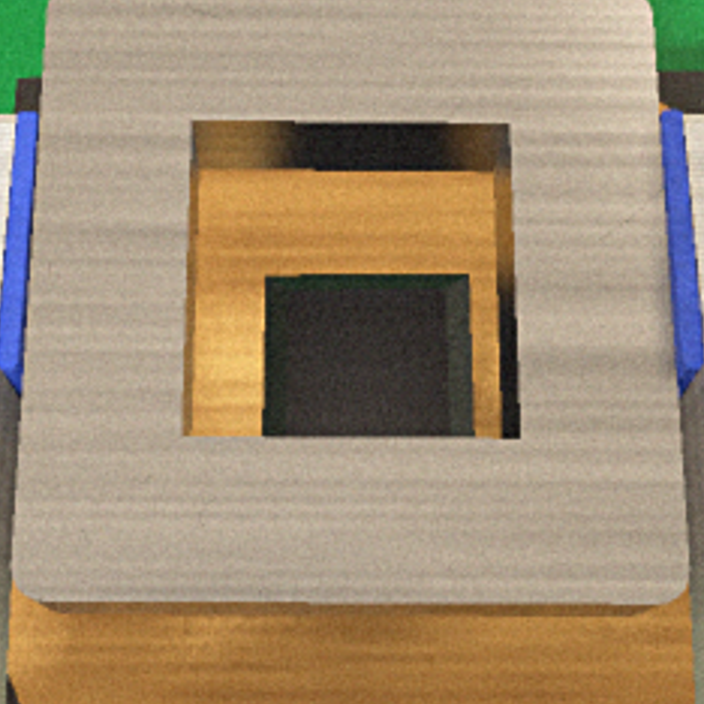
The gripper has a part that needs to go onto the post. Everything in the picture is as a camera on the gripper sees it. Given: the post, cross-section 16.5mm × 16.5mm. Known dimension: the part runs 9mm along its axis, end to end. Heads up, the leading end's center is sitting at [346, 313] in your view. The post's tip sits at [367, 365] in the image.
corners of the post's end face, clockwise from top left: [288, 289], [446, 288], [450, 444], [286, 444]
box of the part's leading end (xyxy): [33, 40, 658, 617]
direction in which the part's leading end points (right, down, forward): [-0.02, 0.32, 0.95]
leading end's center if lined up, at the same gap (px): [365, 307]
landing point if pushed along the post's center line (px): [350, 370]
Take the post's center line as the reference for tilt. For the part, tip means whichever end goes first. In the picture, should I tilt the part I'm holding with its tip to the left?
No
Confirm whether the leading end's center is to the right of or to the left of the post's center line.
left
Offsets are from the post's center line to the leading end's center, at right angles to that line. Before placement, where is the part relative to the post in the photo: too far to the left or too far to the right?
It's too far to the left.
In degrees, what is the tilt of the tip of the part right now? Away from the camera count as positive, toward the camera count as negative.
+3°
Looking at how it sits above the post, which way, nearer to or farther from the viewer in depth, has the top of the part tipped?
Toward the viewer
